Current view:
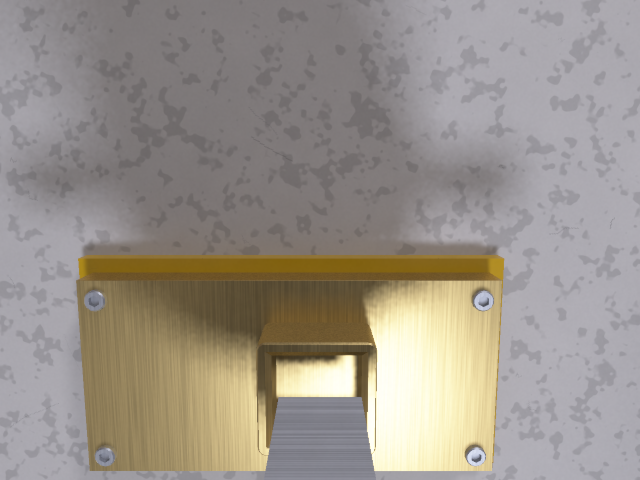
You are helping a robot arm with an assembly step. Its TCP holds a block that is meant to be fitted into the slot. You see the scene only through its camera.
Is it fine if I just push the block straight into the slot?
Yes. It's lined up and straight, so push it straight in.
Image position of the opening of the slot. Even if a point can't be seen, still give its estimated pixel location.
[316, 400]
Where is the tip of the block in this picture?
[320, 434]
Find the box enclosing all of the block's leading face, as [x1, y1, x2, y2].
[280, 398, 359, 470]
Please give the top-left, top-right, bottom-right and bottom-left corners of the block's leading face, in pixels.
[280, 398], [359, 398], [358, 470], [281, 470]
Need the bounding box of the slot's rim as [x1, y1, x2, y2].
[270, 357, 362, 443]
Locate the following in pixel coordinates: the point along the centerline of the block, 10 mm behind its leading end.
[320, 460]
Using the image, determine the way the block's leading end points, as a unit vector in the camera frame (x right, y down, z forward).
[0.00, -0.15, 0.99]
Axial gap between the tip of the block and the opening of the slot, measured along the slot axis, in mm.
14.4 mm
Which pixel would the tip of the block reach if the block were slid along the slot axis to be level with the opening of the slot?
[320, 404]
